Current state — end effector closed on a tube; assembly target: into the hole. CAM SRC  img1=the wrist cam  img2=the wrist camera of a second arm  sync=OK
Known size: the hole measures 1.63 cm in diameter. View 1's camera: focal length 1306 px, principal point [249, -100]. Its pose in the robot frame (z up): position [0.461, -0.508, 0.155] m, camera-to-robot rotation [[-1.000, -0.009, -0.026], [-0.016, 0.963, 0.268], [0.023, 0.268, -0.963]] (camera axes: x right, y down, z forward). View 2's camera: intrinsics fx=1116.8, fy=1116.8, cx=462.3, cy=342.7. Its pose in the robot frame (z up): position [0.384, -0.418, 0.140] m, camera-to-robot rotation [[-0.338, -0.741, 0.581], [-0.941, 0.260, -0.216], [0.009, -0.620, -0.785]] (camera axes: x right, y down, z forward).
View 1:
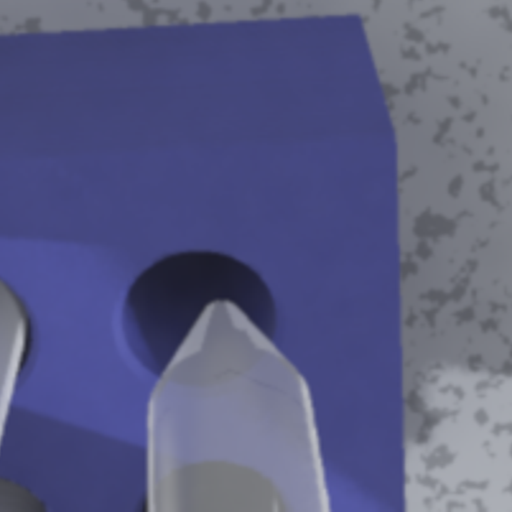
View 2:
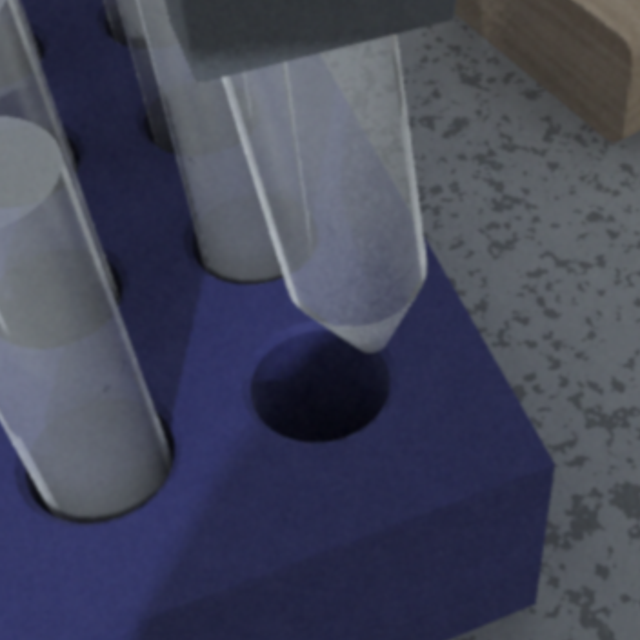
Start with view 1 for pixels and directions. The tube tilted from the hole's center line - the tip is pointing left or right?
Left

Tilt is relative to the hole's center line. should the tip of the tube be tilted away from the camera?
yes

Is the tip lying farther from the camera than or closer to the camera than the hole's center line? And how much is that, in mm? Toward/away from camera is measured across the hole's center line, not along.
Closer, 6.1 mm
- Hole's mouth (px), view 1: [199, 324]
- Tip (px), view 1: [221, 316]
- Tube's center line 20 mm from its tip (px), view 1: [235, 472]
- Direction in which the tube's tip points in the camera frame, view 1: [-0.08, -0.35, 0.93]
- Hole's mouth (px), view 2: [319, 380]
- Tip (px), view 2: [371, 339]
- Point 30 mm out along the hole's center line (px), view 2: [290, 192]
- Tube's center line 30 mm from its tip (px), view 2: [330, 150]
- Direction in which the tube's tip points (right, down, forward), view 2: [0.05, 0.55, 0.83]
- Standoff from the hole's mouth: 7.8 mm
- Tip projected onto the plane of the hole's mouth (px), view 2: [375, 380]
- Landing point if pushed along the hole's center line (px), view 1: [221, 273]
